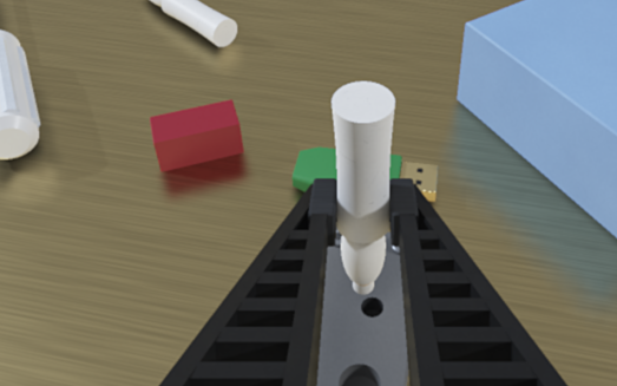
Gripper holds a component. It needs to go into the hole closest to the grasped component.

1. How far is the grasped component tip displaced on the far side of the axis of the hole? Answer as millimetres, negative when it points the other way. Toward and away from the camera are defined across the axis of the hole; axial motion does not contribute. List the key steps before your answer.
Tip at (363, 285), hole at (372, 307)
Gap along the axis ≈ 11.4 mm
Pushed straight in, it lands at (363, 311)
Its miss has a component of 5.0 px to the near side
Scale that way ≈ 3.41 px/mm
Offset = 5.0 / 3.41 = 1.5 mm
So: -1.5

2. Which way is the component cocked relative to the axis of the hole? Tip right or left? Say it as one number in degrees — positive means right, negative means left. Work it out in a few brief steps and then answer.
Tip at (363, 285)
50 mm back along its center line: (363, 141)
If it were straight, that would be at (363, 141)
The difference has a component of 0.0 px right
At about 4.87 px/mm, that's 0.0 / 4.87 = 0.0 mm
Its rear end leans asin(0.0 / 50) = 0° that way
So: 0
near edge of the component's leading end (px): (363, 295)
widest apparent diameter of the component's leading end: 21 px
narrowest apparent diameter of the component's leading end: 18 px
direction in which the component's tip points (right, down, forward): [0.00, 0.79, 0.62]
